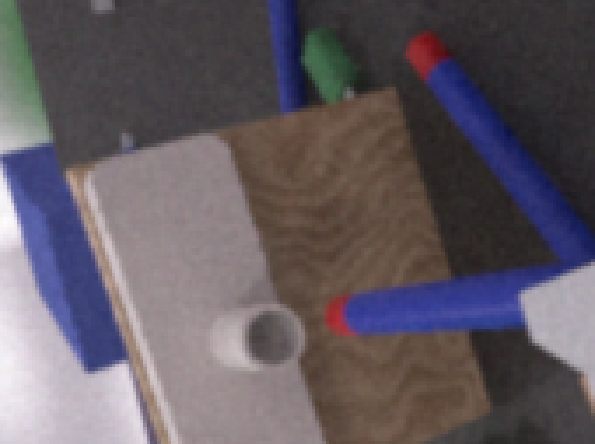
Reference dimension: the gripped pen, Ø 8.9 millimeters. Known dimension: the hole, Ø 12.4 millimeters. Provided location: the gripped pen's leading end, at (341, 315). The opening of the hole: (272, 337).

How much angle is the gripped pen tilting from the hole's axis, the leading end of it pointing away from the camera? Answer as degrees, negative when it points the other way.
-1

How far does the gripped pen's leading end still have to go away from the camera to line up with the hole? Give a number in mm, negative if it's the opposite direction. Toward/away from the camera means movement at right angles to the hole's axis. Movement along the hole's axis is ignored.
-13.1

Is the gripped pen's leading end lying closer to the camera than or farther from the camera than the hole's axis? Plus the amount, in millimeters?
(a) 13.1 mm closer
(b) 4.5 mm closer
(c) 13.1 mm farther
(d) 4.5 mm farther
c

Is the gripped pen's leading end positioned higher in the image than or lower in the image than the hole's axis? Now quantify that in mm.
4.0 mm higher

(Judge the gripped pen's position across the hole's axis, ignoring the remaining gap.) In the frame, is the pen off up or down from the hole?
up

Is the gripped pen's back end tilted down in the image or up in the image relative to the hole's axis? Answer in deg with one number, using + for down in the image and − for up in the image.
0
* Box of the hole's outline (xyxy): [246, 310, 298, 365]
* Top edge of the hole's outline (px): (270, 310)
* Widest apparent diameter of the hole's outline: 55 px
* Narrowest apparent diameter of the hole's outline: 52 px
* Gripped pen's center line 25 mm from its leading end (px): (392, 310)
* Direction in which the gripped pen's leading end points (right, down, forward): [-0.44, 0.03, 0.90]
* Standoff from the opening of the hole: 9.8 mm
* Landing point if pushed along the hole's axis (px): (325, 316)
